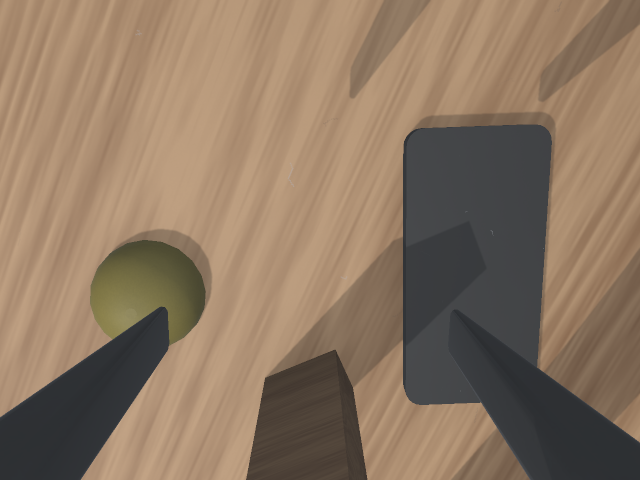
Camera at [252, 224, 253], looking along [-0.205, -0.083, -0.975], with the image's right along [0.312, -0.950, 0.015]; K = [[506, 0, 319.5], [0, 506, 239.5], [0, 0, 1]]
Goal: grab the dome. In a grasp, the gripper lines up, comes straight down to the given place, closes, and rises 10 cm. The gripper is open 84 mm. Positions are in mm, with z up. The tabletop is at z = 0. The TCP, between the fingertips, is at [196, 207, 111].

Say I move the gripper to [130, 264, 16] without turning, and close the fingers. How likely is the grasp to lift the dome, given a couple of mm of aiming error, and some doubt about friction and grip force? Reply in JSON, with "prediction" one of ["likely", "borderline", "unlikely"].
{"prediction": "unlikely"}

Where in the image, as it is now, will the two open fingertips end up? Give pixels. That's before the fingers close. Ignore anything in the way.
[75, 337] and [244, 338]
